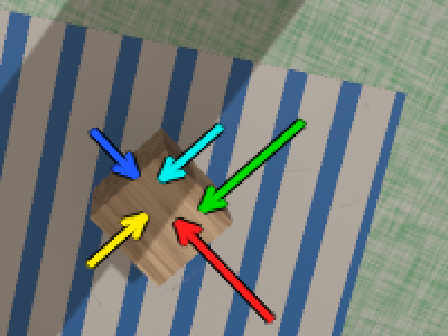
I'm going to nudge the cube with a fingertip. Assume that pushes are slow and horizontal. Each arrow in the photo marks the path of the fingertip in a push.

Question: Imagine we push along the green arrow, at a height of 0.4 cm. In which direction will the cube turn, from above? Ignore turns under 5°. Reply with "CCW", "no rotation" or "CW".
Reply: CW
